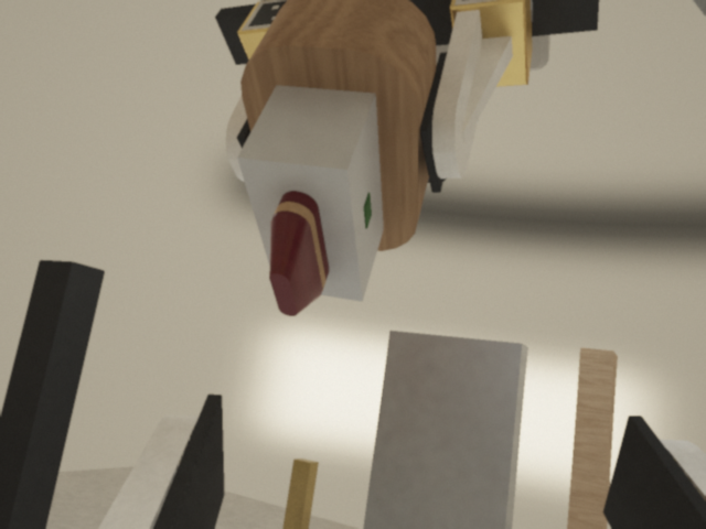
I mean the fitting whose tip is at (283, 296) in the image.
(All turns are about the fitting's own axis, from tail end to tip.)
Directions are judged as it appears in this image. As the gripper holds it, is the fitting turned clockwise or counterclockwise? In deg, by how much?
10 degrees clockwise
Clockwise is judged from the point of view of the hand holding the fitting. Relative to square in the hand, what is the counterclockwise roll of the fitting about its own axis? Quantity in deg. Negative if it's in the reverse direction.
10
